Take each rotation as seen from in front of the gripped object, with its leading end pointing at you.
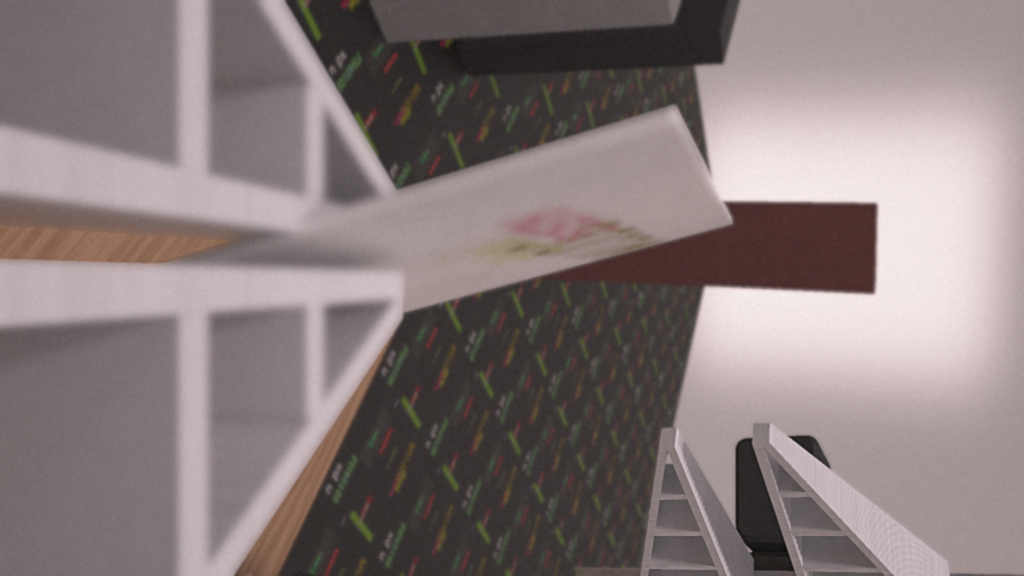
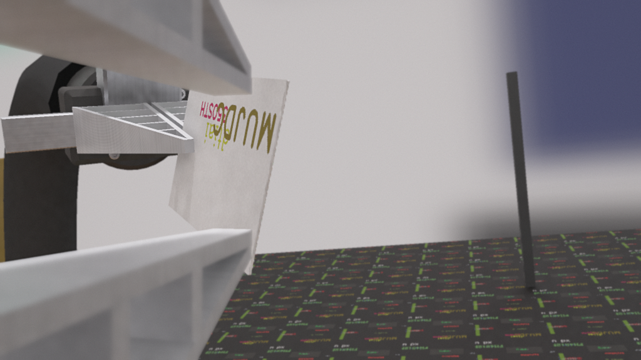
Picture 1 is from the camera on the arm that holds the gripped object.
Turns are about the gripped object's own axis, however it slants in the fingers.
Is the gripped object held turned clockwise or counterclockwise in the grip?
clockwise
